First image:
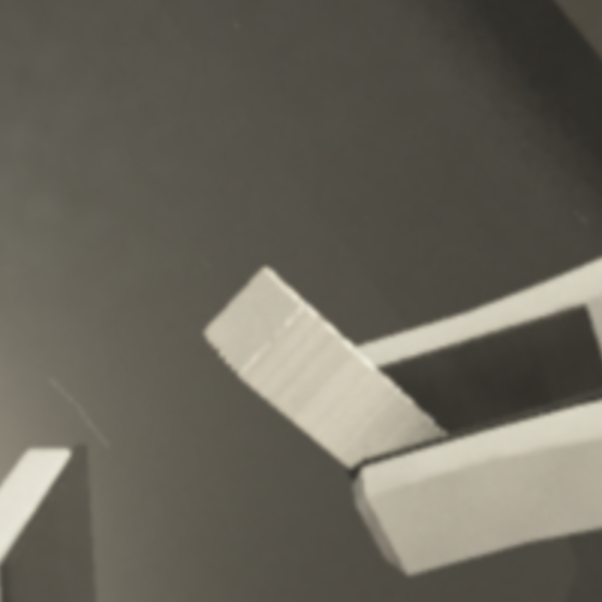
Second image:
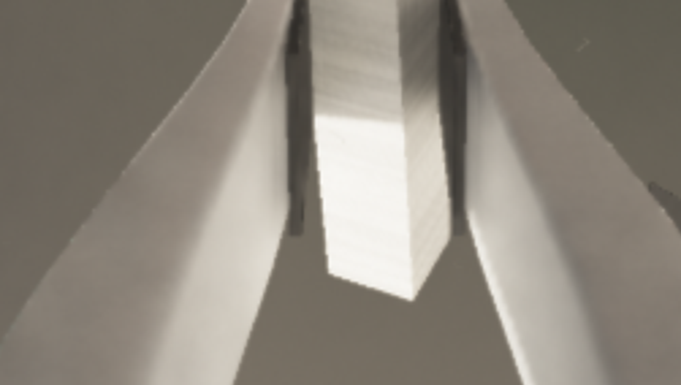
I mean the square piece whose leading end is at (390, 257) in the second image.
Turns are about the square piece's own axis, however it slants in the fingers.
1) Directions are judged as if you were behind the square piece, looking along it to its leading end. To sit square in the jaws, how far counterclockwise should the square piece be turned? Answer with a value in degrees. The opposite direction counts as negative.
+26
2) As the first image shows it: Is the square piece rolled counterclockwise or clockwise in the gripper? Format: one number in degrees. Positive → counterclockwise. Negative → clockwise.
+26
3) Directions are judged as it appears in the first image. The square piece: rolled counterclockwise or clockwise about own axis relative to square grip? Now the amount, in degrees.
Counterclockwise, 26 deg
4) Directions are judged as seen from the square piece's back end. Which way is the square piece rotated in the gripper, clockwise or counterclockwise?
Clockwise
